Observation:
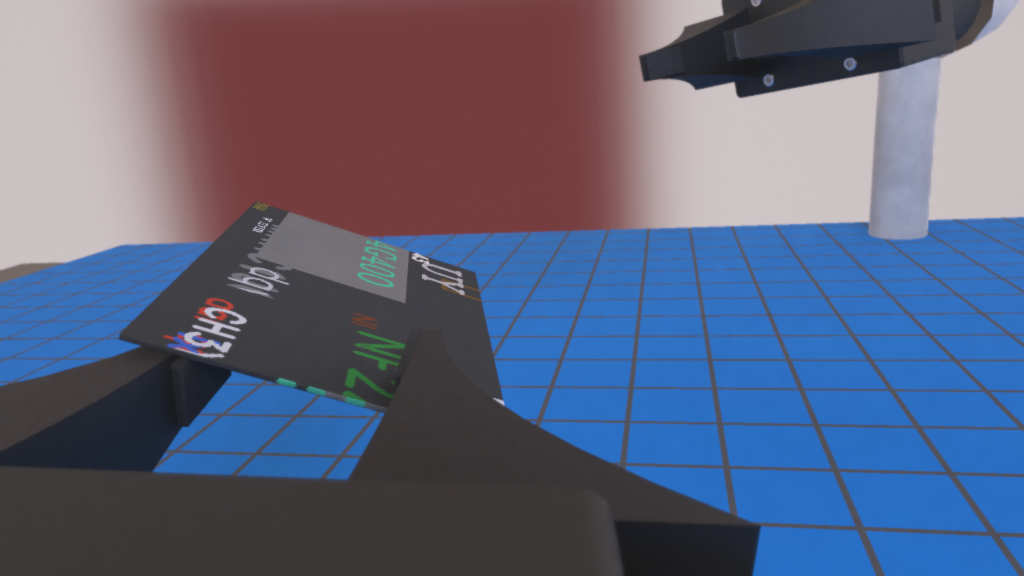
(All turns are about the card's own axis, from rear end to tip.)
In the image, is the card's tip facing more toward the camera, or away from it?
Away
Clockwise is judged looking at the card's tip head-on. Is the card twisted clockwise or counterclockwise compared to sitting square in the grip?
Counterclockwise
